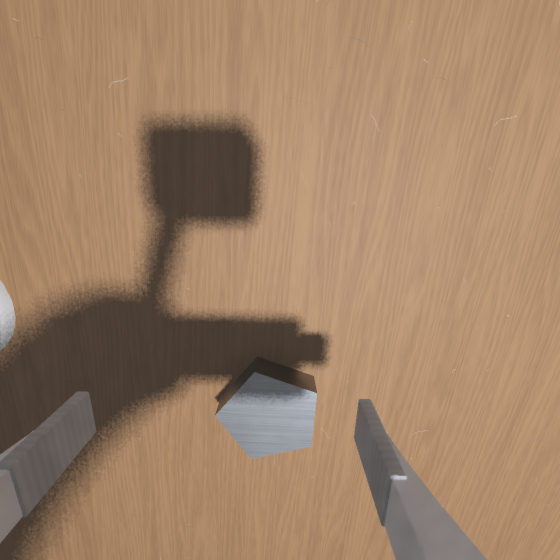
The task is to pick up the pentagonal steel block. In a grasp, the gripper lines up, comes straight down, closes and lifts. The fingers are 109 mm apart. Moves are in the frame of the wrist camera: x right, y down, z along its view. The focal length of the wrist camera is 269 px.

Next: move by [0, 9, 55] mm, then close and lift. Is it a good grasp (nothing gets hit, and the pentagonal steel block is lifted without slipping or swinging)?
Yes

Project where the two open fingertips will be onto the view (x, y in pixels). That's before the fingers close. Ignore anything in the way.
[155, 383] and [331, 387]

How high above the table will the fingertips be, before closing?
10 mm
